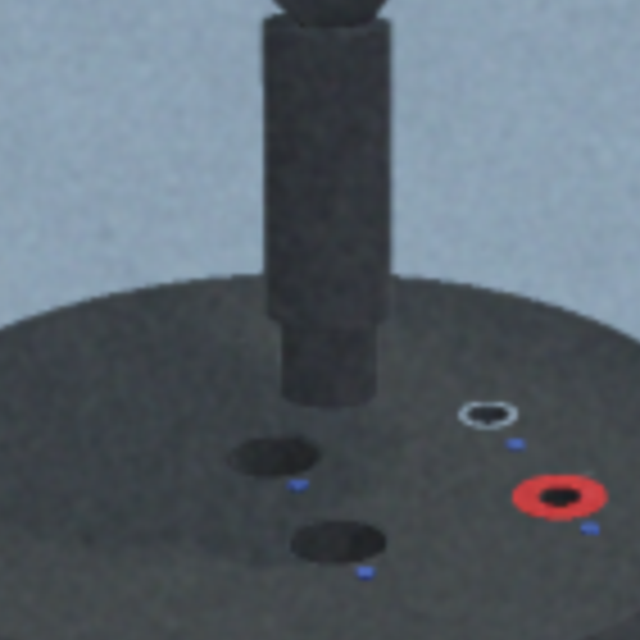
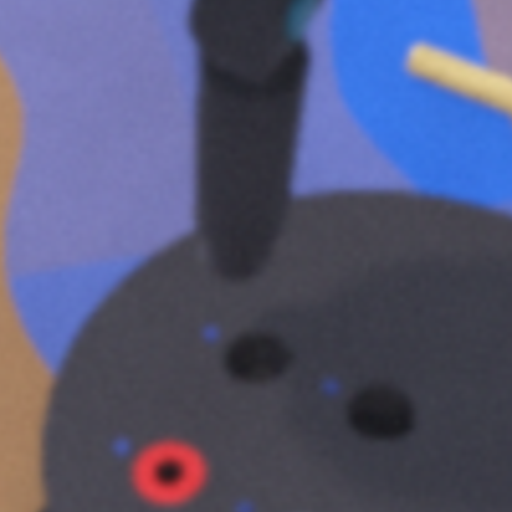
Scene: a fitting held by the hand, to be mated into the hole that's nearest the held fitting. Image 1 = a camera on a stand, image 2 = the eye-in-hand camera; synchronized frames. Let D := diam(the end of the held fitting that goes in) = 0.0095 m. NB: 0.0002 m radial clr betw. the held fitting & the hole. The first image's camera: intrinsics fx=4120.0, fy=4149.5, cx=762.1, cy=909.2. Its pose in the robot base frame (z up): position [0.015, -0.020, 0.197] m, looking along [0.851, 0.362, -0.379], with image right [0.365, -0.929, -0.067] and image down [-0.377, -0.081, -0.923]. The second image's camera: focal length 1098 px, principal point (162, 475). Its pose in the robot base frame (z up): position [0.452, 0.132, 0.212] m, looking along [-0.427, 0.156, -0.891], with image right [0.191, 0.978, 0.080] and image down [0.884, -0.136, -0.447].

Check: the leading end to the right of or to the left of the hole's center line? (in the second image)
Left

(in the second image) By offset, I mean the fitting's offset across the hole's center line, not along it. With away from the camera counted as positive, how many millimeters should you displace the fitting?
-3 mm

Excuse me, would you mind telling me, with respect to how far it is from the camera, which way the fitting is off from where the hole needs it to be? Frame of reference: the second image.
Too far from the camera

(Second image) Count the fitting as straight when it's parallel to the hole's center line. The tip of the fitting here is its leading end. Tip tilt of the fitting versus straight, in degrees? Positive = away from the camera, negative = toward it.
+9°

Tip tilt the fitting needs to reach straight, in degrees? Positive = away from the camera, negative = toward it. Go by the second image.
-9°

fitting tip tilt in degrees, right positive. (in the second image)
-5
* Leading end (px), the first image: (329, 395)
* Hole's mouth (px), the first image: (338, 539)
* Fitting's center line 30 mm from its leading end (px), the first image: (327, 87)
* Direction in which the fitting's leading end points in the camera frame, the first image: [-0.03, 0.92, 0.39]
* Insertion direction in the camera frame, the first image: [-0.02, 0.84, 0.54]
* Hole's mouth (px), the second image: (257, 355)
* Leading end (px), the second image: (236, 254)
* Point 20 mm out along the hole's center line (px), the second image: (255, 260)
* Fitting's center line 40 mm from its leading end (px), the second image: (256, 28)
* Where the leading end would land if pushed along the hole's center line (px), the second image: (240, 338)
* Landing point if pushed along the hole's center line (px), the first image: (336, 559)

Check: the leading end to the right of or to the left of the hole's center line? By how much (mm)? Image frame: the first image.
0 mm

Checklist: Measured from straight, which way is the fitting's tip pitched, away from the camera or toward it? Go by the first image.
The tip is pitched 10° toward the camera.
